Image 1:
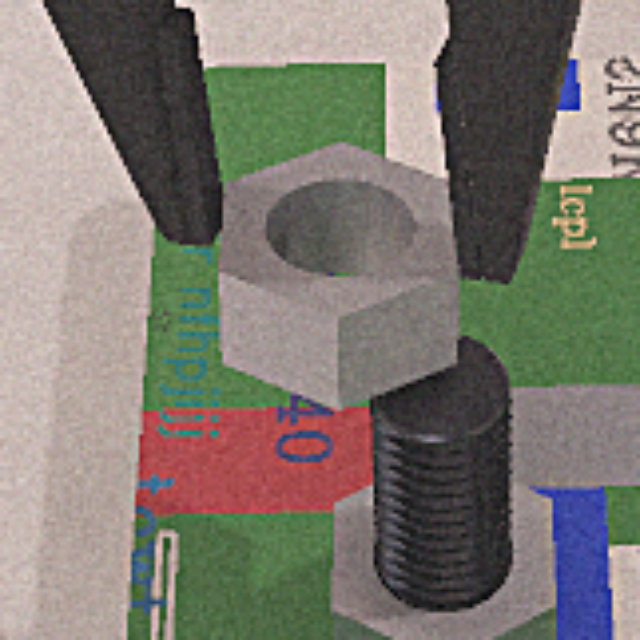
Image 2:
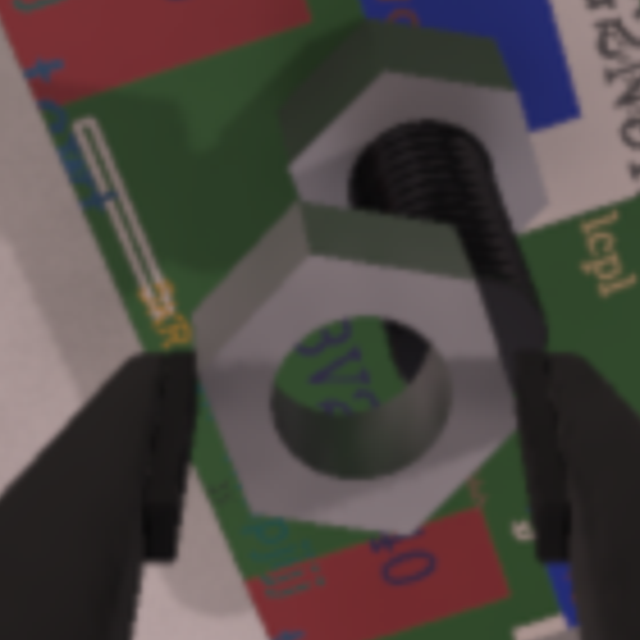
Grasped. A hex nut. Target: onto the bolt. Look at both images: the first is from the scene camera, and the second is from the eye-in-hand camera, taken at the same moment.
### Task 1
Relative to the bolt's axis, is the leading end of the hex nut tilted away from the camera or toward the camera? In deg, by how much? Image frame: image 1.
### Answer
toward, 9.0°
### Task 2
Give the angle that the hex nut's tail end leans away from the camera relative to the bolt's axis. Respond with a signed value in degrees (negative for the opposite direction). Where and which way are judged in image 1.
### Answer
+9.0
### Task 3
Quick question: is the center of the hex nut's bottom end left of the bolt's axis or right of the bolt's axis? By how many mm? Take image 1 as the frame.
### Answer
left, 8.0 mm
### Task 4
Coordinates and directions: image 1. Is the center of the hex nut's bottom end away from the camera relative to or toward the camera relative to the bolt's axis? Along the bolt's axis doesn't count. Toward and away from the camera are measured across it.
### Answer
away
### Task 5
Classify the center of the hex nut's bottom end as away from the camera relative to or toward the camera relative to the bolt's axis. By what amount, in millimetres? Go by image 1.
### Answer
away, 5.6 mm
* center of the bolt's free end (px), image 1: [440, 384]
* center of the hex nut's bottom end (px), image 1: [340, 320]
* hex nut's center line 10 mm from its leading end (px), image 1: [339, 228]
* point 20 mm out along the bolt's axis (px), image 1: [437, 224]
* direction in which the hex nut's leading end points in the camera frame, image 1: [-0.01, 0.84, 0.54]
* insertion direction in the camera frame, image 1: [0.01, 0.75, 0.67]
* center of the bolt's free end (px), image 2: [471, 346]
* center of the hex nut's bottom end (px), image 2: [346, 336]
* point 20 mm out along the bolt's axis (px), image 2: [524, 516]
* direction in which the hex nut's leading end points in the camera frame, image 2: [-0.11, -0.39, 0.91]
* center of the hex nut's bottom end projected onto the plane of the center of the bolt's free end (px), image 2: [343, 322]
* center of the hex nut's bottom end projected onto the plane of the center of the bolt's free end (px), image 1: [341, 334]
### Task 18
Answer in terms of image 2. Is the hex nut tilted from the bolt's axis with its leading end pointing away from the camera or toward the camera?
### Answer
away
